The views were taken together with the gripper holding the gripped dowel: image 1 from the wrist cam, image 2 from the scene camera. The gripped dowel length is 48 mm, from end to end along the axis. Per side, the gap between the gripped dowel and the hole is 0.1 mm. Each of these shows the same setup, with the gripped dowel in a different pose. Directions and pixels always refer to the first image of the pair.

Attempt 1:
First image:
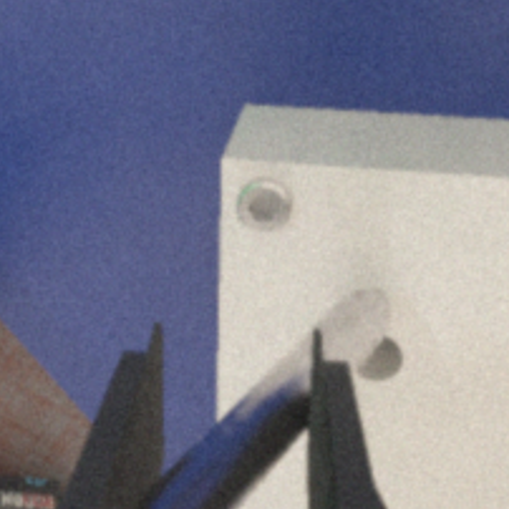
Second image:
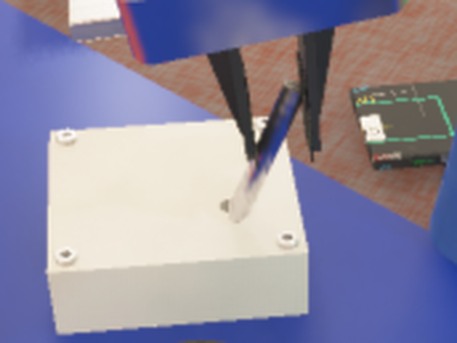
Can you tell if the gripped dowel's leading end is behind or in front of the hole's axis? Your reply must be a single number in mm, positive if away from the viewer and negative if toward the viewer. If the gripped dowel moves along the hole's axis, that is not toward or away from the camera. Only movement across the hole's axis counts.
-8.6
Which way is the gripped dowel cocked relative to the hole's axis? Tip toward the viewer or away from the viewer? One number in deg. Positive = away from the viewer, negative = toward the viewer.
2
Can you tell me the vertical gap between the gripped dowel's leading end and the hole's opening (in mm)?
0.9 mm

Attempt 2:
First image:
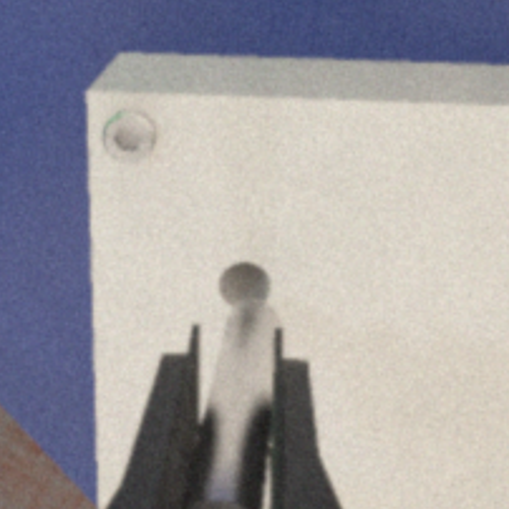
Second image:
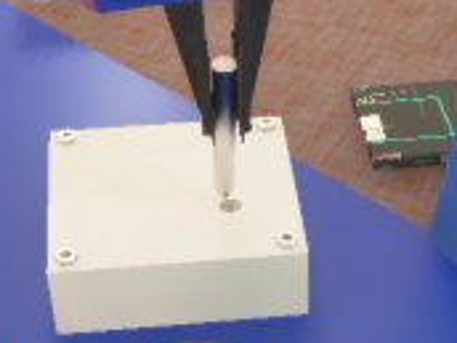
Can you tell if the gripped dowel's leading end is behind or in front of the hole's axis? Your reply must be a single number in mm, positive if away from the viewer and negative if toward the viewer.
2.3
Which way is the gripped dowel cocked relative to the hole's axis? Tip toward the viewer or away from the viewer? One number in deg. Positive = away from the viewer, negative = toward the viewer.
7
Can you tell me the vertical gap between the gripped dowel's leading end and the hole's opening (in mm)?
2.9 mm

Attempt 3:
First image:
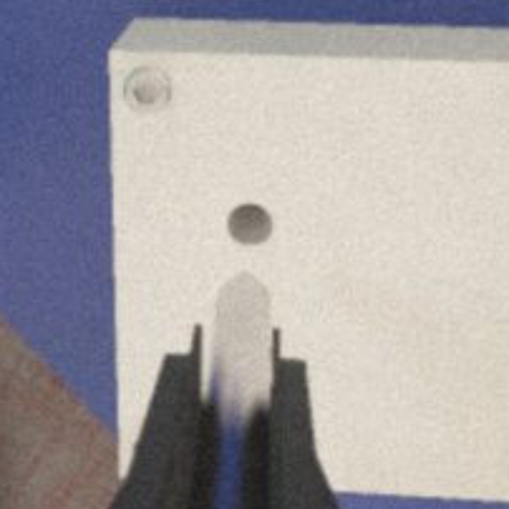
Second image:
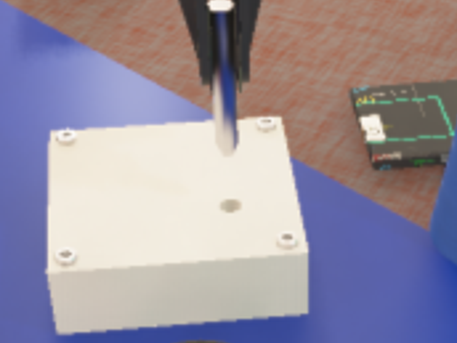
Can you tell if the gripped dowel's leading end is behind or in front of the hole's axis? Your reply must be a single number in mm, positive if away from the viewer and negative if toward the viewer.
0.0
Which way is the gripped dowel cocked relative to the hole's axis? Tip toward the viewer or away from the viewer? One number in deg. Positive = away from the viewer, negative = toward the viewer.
0
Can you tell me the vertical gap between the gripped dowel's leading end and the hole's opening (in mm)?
18.6 mm

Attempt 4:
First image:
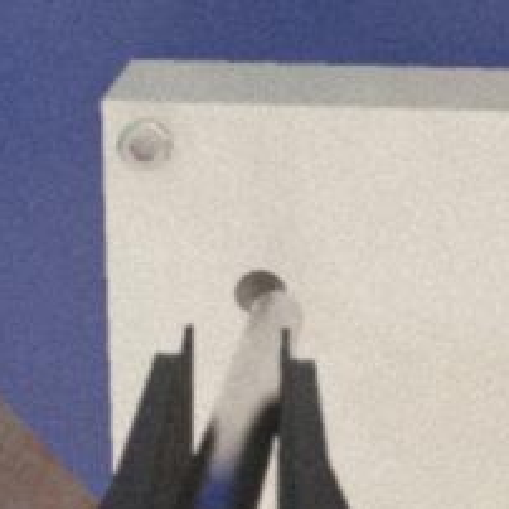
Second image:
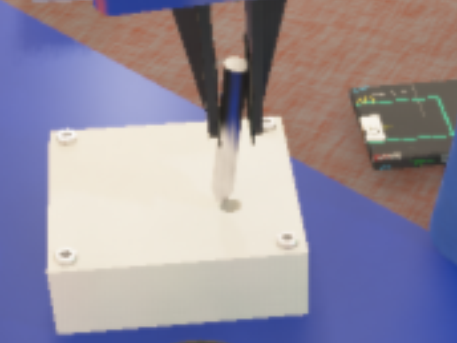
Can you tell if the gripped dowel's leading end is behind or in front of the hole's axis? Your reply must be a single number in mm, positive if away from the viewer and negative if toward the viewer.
0.0
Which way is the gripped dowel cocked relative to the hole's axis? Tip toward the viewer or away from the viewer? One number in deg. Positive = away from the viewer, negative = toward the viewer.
4
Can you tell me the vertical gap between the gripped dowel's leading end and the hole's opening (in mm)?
2.7 mm
